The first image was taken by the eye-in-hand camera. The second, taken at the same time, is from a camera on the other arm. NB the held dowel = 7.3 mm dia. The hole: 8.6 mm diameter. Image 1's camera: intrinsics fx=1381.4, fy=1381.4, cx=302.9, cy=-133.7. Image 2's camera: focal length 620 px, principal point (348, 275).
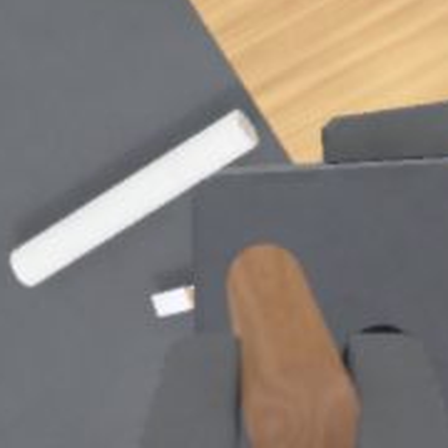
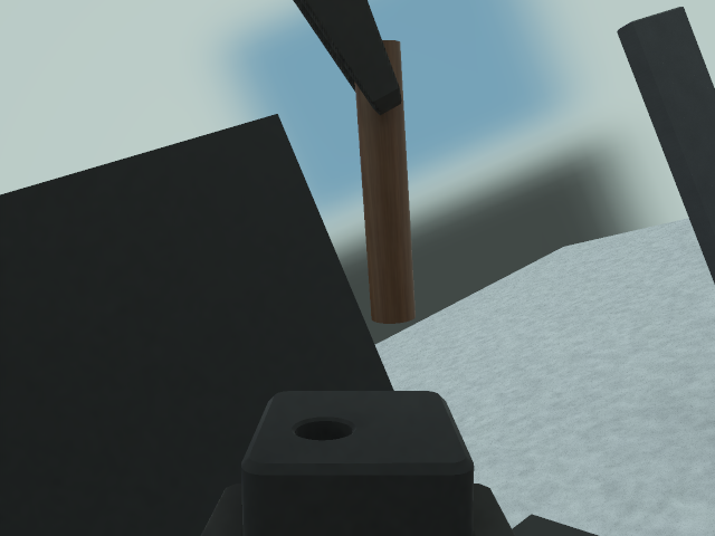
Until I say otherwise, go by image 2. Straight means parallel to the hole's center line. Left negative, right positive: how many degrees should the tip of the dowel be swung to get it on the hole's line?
-4°

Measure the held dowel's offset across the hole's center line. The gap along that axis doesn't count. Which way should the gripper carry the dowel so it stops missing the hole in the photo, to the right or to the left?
It should carry it to the left.

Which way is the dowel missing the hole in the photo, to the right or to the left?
It's missing it to the right.

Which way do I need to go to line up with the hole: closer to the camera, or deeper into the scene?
Closer to the camera.

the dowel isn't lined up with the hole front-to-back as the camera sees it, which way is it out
back, away from the camera

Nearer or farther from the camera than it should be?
farther

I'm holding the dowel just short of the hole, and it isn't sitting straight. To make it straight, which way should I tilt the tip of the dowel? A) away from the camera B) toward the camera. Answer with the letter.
B

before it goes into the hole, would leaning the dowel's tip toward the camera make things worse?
no

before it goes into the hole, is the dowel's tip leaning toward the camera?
no
